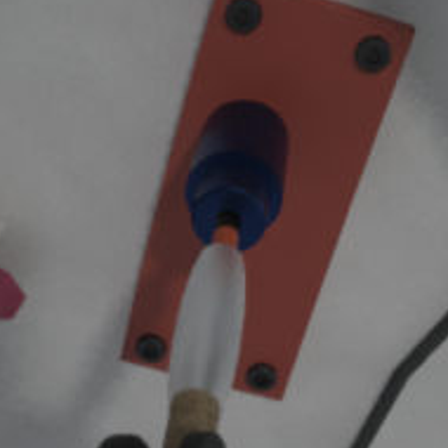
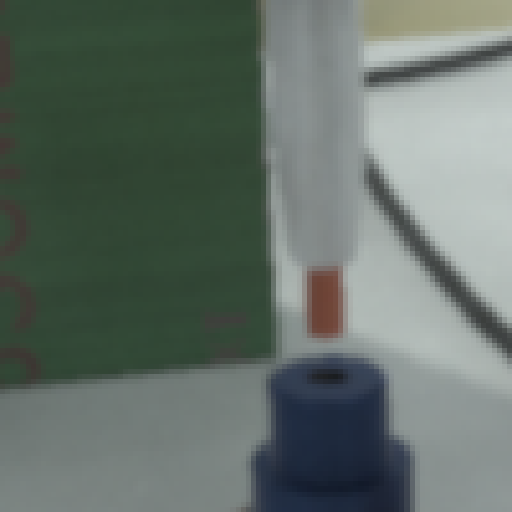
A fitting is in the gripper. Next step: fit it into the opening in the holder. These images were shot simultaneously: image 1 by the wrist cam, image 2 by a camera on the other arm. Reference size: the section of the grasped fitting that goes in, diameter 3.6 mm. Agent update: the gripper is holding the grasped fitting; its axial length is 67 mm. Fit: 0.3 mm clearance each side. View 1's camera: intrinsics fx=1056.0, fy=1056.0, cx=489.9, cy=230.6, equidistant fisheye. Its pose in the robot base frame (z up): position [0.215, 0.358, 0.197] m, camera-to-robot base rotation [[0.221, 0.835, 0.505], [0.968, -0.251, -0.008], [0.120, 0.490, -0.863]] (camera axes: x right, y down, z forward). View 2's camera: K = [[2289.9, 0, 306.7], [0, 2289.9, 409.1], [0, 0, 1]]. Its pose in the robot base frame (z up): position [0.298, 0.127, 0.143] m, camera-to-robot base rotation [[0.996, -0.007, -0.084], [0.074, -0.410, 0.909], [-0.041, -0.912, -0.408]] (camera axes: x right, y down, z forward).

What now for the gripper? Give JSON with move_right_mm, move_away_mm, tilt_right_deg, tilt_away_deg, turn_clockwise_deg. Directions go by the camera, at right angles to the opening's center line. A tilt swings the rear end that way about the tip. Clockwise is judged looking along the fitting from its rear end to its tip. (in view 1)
{"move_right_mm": -0.1, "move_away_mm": 0.0, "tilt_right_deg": 0, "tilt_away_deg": 0, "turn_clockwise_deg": 0}

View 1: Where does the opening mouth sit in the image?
(228, 221)

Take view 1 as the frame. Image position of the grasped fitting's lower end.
(226, 236)

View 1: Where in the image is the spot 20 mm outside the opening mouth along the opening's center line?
(214, 295)

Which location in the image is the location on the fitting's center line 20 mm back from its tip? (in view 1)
(211, 314)

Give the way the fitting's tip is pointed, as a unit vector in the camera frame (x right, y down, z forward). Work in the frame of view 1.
[-0.12, -0.49, 0.86]

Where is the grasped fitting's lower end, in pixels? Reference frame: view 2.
(326, 332)

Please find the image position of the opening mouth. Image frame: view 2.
(327, 376)

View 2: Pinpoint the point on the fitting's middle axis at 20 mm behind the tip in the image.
(318, 121)

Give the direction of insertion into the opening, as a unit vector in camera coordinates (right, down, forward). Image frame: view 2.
[0.04, 0.91, 0.41]

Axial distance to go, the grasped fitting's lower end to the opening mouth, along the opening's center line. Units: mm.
4 mm

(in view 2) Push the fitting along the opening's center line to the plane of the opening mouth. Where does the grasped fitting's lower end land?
(328, 376)

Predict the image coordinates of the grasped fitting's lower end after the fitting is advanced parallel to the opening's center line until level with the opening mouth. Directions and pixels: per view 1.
(229, 221)
